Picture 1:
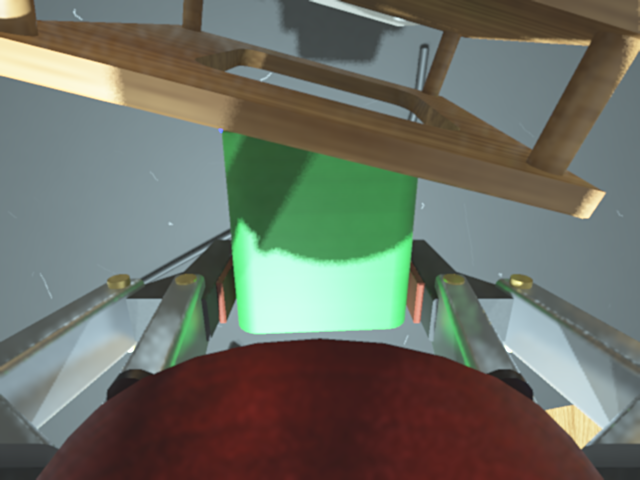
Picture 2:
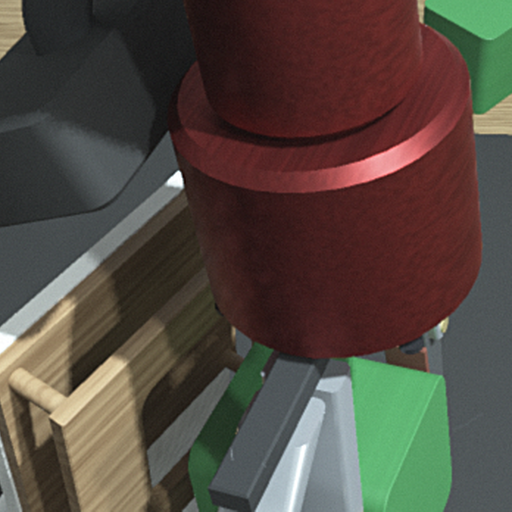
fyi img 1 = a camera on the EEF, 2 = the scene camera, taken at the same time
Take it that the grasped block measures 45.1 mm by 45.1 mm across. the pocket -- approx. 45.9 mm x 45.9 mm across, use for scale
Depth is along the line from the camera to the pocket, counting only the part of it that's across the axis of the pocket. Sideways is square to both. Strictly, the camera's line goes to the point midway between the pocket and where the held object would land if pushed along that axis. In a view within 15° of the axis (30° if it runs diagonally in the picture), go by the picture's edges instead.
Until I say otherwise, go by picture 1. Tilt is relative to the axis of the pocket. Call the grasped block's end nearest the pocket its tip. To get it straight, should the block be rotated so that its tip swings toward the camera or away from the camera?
Toward the camera
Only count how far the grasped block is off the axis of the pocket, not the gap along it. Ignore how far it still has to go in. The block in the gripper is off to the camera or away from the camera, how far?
Away from the camera, 17.4 mm.
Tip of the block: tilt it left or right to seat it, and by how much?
Right by 14°
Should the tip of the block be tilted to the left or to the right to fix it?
The tip should be tilted to the right.
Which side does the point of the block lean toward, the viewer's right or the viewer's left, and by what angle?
The viewer's left, 14°
